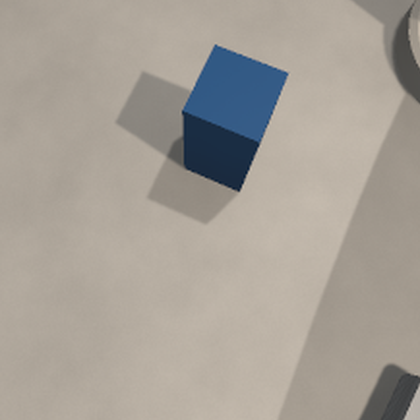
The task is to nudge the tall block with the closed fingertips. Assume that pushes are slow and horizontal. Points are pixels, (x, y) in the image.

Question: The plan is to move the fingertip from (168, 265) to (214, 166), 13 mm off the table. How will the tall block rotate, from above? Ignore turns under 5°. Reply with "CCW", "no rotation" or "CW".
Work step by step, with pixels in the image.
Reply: In the image, it goes mostly up.
The center of mass is at (228, 128). Projected to the push's height, it's at (225, 145).
The push's line passes through the center of mass.
Pushing up, through the center of mass, slides it with almost no turn.
Answer: no rotation
